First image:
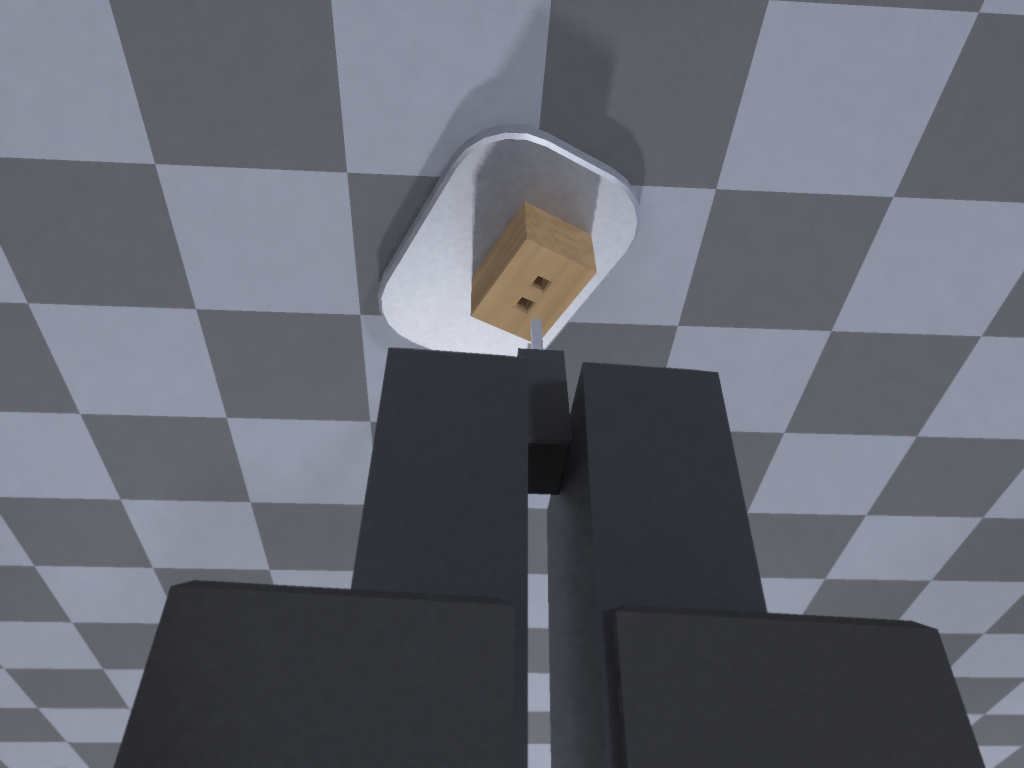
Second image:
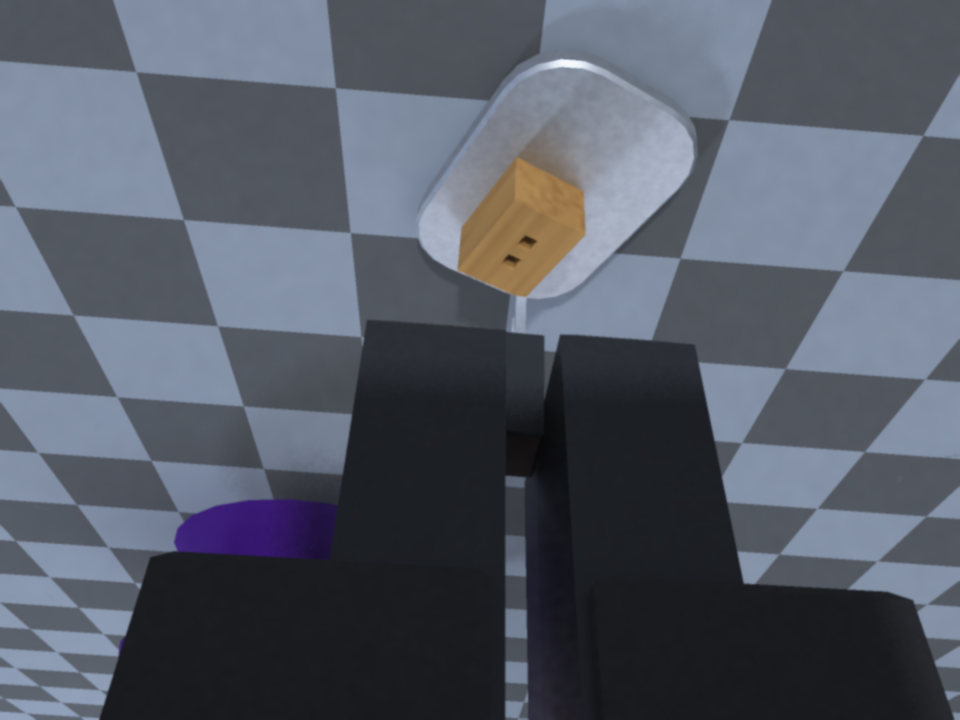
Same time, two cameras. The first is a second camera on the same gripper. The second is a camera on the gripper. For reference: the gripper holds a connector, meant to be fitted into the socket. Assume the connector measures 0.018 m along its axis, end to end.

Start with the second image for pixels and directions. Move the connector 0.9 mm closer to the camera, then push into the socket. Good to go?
Not yet. Twist the connector 25.0° clockwise, as seen from its rear end. Then make that move, and guide it straight in.
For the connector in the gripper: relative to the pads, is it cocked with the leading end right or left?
right
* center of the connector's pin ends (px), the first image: (533, 335)
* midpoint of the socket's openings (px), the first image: (532, 294)
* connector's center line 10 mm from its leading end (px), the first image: (537, 403)
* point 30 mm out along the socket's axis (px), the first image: (544, 512)
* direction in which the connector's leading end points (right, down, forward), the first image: [-0.02, -0.72, 0.70]
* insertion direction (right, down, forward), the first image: [-0.02, -0.72, 0.70]
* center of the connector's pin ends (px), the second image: (518, 310)
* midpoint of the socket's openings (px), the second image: (519, 253)
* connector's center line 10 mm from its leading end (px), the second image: (516, 386)
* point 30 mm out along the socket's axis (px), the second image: (511, 490)
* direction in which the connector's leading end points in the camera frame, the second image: [0.05, -0.79, 0.61]
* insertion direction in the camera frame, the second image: [0.05, -0.79, 0.61]
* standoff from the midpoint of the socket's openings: 7.8 mm
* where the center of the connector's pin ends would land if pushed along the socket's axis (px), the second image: (520, 258)
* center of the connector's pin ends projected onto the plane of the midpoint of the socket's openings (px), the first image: (531, 288)
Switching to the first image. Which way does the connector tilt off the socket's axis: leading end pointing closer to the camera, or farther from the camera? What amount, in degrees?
0.0°
